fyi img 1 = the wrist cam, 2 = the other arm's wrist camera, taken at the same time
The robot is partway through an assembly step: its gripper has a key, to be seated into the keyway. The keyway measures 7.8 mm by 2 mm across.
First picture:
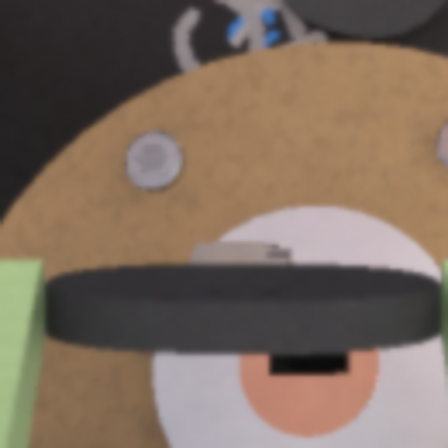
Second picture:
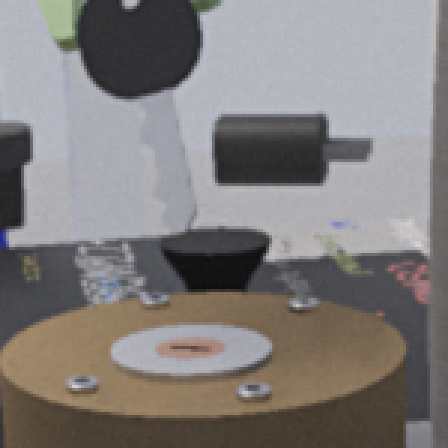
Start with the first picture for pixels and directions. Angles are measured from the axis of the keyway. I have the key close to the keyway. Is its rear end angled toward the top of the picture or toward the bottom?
Bottom

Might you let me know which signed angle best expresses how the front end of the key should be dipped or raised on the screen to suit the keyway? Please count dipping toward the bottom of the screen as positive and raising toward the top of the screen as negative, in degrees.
+17°

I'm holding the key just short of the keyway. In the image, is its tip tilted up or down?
Up

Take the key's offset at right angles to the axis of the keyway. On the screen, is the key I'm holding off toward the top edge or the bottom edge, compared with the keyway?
top

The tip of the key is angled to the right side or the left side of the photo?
It is angled to the left side.

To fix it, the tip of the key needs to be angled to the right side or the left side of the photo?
It needs to be angled to the right side.
